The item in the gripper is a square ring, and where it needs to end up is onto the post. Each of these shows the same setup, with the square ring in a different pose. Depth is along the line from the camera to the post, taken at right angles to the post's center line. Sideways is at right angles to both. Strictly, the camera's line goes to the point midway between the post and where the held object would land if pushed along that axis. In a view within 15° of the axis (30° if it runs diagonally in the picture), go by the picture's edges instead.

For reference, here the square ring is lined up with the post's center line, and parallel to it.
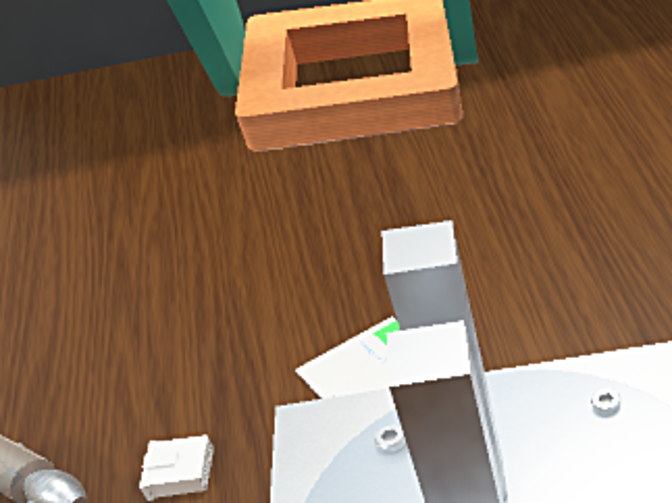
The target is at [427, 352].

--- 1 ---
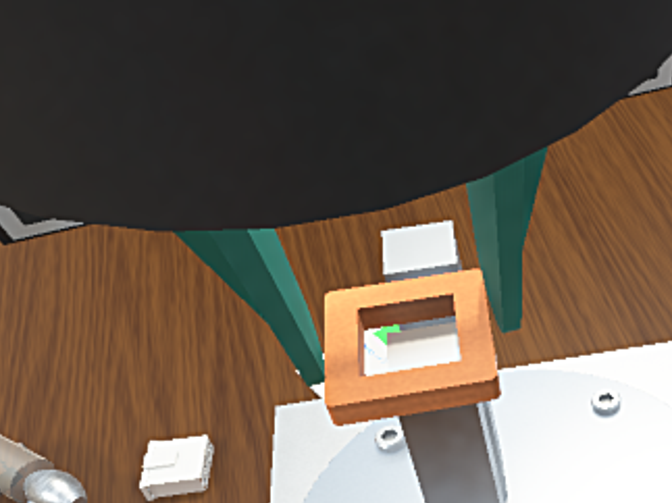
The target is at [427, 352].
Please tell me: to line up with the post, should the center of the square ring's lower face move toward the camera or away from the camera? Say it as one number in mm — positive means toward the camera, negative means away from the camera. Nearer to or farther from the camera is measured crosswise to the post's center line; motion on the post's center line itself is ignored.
-0.5
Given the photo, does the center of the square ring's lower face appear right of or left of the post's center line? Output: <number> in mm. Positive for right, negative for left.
-1.9
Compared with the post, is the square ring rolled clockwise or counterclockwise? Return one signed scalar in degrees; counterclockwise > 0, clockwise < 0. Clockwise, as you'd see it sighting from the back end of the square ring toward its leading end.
0
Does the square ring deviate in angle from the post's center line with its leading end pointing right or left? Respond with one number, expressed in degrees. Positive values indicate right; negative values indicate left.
0

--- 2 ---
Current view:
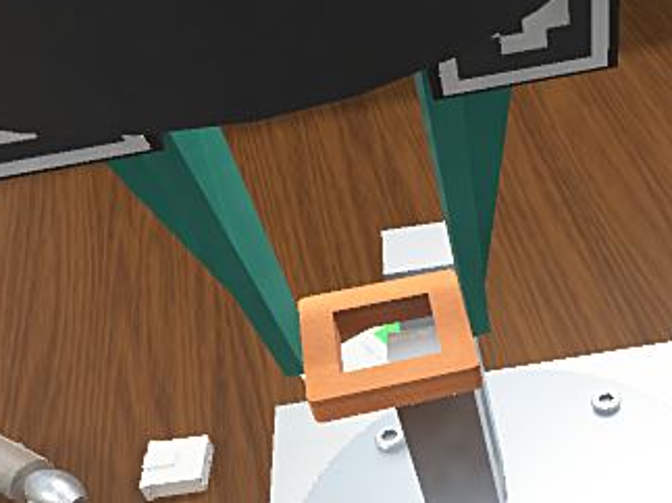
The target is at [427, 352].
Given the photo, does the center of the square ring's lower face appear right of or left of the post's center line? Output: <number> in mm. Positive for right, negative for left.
-4.7
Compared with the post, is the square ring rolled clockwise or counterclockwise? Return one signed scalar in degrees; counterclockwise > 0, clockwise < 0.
+5
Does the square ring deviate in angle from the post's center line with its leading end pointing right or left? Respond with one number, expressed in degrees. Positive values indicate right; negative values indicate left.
-1

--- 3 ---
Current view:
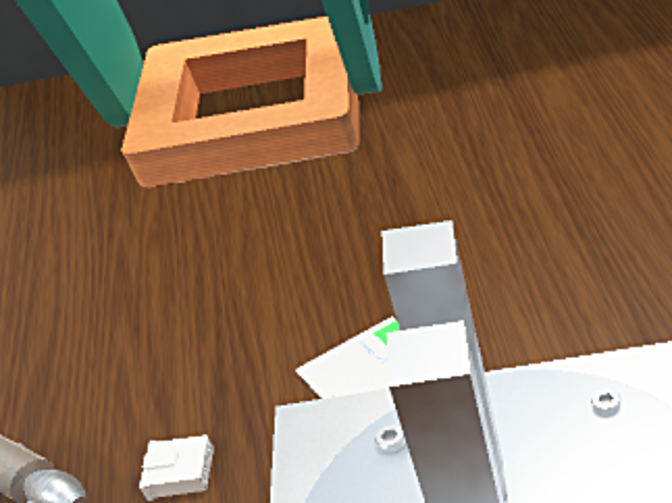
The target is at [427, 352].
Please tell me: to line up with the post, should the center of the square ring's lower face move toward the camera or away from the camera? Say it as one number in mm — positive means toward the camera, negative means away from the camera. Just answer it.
-0.9
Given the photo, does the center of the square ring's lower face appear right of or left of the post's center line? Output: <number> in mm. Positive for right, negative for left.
-11.0
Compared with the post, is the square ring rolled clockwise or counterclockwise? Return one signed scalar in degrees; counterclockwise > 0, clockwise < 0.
0
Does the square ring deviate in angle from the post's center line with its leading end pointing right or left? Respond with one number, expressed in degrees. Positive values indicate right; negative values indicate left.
+2

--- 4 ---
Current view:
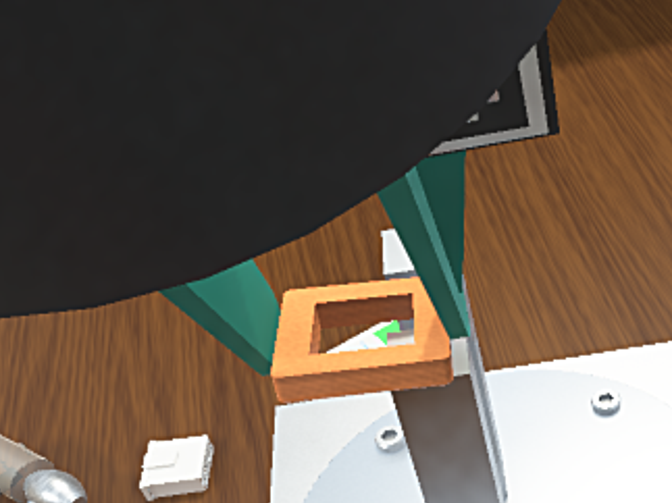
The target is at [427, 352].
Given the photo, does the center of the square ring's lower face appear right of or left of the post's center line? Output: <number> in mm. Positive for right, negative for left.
-7.4
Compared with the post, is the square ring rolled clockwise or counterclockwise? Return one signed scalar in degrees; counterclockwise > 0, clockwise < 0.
0
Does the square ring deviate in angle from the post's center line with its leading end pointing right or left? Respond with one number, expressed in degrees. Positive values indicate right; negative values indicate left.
-5

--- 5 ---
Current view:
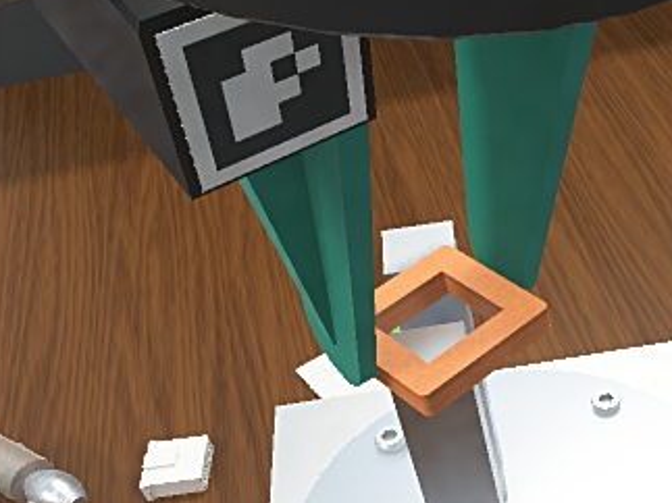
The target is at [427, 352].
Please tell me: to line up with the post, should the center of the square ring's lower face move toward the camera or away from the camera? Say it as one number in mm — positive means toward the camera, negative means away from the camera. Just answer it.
+0.7
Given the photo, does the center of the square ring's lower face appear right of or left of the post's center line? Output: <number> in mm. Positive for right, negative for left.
+2.5
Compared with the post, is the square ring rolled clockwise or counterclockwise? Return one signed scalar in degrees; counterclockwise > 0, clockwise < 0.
+36
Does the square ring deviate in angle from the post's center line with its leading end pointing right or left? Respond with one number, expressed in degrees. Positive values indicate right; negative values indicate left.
+2

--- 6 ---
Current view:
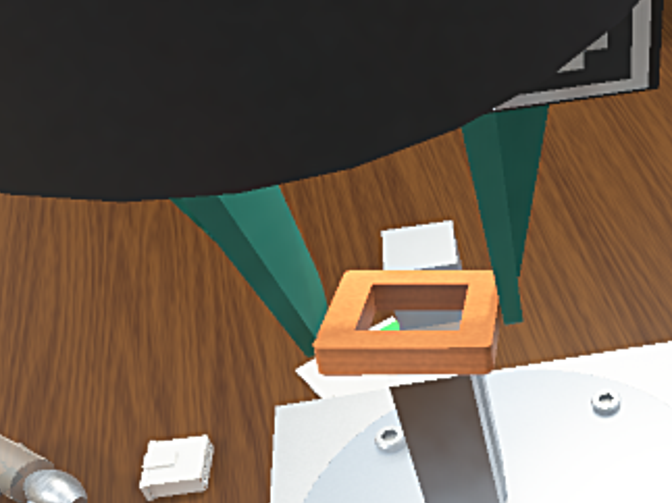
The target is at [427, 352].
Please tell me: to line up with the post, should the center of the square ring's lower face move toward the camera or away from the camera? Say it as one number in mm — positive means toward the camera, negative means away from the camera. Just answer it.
-0.4
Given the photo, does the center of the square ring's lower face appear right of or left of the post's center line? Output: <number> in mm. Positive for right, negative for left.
-0.7
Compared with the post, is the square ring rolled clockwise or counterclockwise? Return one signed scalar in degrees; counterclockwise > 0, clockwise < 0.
-9
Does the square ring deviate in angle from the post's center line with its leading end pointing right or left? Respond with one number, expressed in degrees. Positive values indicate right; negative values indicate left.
-7

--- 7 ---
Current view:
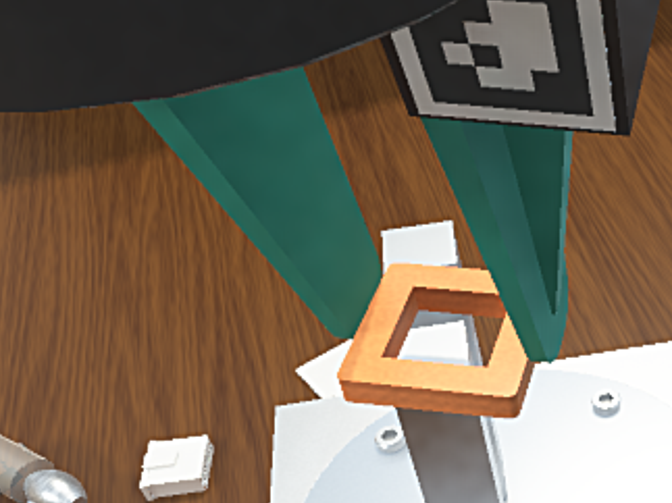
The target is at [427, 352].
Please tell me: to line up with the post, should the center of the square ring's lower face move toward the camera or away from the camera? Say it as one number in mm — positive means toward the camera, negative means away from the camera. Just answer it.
-9.0
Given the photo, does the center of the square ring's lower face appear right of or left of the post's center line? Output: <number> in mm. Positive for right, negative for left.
+3.5
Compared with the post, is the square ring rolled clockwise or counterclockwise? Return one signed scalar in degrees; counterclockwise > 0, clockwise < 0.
-20
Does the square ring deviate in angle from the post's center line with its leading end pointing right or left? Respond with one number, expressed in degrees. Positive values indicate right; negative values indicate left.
-1
